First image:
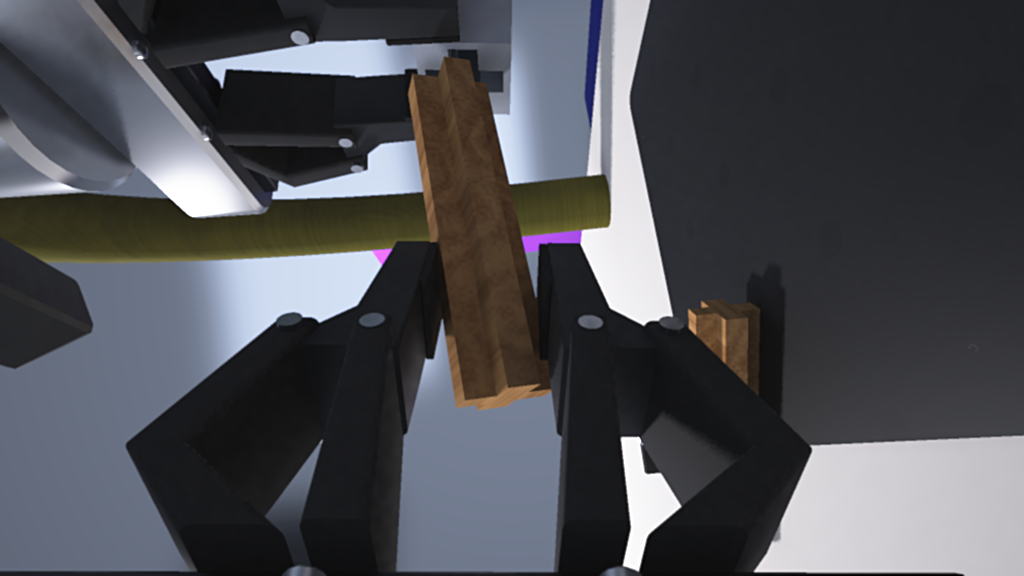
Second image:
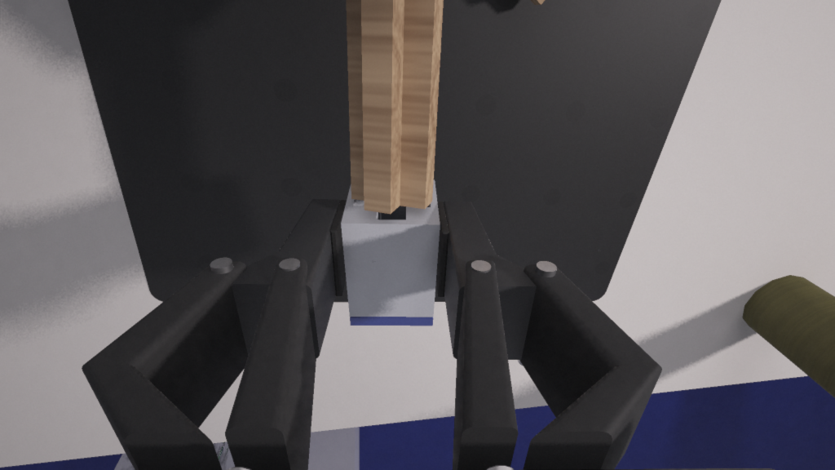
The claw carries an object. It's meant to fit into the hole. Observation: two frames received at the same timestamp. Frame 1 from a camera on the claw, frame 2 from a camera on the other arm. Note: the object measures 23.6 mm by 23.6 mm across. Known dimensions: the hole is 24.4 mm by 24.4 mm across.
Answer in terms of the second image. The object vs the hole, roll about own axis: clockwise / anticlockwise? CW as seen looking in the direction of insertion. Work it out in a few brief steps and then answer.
Across its tip, its midline runs from (357, 195) to (428, 205)
Matched to the hole, that would run from (353, 199) to (430, 201)
So it's rolled about 19° clockwise
=> clockwise
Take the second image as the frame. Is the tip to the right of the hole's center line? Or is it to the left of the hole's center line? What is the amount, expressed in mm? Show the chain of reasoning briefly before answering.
Tip at (392, 200), hole at (392, 199)
Gap along the axis ≈ 2.9 mm
Pushed straight in, it lands at (392, 208)
Its miss has a component of 0.3 px to the left
Scale that way ≈ 3.15 px/mm
Offset = 0.3 / 3.15 = 0.1 mm
=> 0.1 mm left
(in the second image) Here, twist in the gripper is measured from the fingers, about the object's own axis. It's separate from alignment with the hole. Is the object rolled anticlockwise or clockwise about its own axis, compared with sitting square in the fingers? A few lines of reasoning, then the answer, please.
Across its tip, its midline runs from (357, 195) to (428, 205)
Square in the fingers, that would run from (353, 199) to (430, 201)
So it's rolled about 19° clockwise
=> clockwise
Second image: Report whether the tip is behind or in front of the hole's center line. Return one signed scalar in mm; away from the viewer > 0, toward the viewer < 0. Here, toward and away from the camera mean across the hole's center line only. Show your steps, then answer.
The second image: tip at (392, 200), hole at (392, 199)
The first image: tip at (447, 88), hole at (465, 81)
Let g be the gap along the axis, d the offset away from the second image's camera, and s the offset to the right in the second image
s ≈ -0.1 mm
In the second image it looks -0.1 mm out along the axis: 0.87 g + 0.49 d = -0.1
In the first image it looks -5.4 mm across the axis (right is positive): 0.99 d + 0.14 s = -5.4
Solving: g = 2.9 mm, d = -5.4 mm
=> -5.4
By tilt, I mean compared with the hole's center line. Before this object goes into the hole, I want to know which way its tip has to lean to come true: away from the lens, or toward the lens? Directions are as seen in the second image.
Away from the lens
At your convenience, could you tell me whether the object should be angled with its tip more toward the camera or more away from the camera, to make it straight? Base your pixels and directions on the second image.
Away
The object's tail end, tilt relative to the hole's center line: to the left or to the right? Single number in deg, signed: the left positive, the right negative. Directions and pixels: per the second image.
-1
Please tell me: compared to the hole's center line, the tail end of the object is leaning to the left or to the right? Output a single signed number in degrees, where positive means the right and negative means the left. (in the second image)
1
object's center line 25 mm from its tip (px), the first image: (459, 152)
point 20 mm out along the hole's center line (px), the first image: (462, 131)
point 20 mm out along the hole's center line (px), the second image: (391, 140)
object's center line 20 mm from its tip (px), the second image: (392, 133)
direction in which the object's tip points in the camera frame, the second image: [-0.04, 0.92, 0.39]
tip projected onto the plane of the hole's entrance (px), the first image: (448, 81)
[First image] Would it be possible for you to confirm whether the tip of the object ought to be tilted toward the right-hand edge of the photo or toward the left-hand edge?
It ought to be tilted toward the right-hand edge.
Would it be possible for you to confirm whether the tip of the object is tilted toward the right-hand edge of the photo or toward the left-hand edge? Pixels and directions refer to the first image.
It is tilted toward the left-hand edge.
